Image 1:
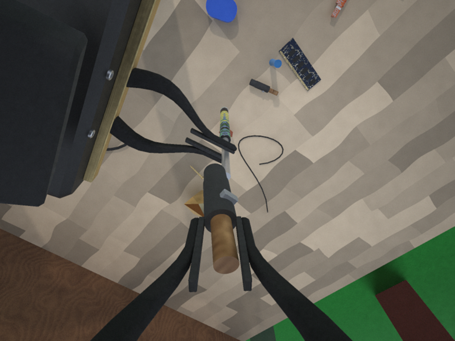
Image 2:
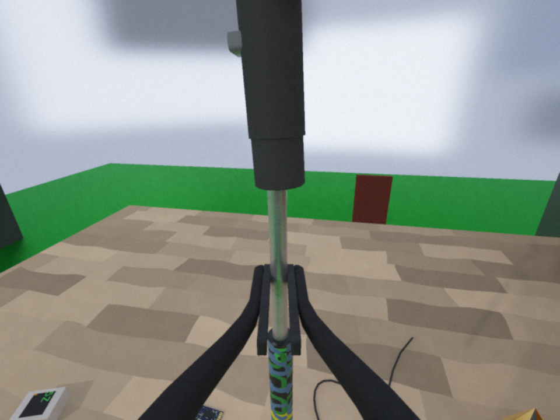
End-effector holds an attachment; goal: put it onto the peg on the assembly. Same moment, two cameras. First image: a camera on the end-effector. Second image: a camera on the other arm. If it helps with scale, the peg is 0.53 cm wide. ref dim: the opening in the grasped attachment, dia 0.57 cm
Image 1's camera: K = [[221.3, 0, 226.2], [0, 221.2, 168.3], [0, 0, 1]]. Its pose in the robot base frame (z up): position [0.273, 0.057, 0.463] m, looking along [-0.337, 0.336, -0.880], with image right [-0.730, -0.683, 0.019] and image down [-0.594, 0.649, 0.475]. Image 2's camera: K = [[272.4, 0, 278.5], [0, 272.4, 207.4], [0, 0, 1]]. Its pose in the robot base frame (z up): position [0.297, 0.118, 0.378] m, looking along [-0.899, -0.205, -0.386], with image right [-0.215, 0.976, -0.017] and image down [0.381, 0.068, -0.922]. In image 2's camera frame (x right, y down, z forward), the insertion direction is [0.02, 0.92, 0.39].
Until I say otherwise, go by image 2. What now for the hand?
Tilt the attachment's back end 2° right and 5° towards the camera, pivoting on its leading end. Move the attachment 0.8 mm left and 6.8 mm away from the camera. Then slide it straight on.

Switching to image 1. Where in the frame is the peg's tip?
[226, 176]

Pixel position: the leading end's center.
[214, 172]

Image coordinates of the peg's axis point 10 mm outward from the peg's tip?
[226, 186]

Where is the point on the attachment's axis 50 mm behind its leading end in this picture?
[223, 242]

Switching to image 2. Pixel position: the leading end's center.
[280, 184]

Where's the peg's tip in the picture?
[276, 179]

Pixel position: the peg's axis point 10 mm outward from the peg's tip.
[276, 140]

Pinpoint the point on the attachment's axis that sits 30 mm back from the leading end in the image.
[271, 43]

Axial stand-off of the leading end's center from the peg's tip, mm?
0.7 mm

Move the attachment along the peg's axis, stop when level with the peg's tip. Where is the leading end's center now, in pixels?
[280, 187]

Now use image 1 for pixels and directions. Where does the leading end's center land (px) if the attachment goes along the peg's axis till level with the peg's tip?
[214, 172]
